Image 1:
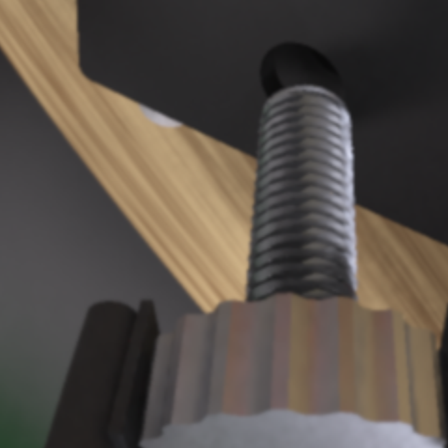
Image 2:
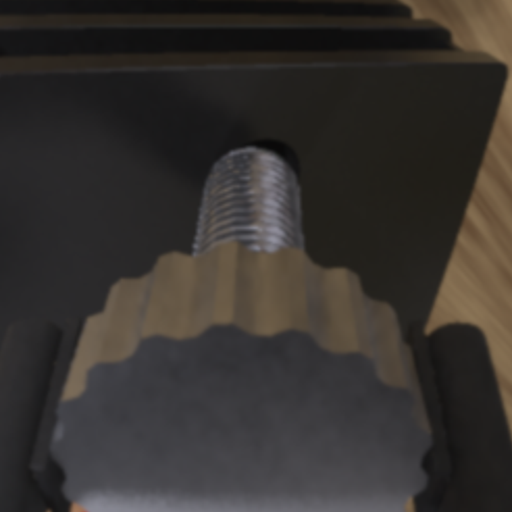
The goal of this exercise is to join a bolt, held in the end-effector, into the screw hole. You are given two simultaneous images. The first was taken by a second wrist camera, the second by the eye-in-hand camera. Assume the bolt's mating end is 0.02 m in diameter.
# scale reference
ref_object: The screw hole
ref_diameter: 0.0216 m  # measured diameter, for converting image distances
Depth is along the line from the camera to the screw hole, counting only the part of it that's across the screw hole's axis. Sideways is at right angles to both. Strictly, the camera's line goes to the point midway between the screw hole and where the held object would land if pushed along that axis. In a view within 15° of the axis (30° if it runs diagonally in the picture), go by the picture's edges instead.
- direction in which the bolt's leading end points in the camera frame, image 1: [0.02, -0.67, 0.74]
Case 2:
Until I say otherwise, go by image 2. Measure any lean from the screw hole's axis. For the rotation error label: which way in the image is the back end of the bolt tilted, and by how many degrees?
Left, 17°
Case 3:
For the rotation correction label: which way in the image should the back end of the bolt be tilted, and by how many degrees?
Right, 17°
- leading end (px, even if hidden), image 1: (305, 117)
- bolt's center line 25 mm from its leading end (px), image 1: (303, 201)
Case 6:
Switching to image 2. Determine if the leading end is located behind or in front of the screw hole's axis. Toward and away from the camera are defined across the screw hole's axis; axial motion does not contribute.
in front
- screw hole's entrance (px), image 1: (300, 84)
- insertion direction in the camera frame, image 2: [-0.41, -0.44, 0.80]
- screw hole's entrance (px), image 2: (257, 181)
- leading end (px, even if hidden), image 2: (251, 188)
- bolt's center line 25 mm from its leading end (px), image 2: (249, 249)
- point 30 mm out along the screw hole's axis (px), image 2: (321, 259)
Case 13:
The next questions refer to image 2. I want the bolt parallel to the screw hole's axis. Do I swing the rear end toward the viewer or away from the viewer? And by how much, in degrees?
away, 21°
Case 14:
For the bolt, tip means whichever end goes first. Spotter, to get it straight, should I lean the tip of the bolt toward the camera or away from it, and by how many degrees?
Toward the camera, 21°
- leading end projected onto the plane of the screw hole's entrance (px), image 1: (318, 102)
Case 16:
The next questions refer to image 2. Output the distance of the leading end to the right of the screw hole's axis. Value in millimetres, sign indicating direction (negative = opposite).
-1.9
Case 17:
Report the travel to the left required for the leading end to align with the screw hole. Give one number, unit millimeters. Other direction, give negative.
-1.9
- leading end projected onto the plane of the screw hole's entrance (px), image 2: (239, 172)
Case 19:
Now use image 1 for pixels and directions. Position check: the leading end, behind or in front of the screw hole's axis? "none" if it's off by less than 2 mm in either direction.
none
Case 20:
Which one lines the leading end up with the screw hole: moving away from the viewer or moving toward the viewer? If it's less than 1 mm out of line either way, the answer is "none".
none
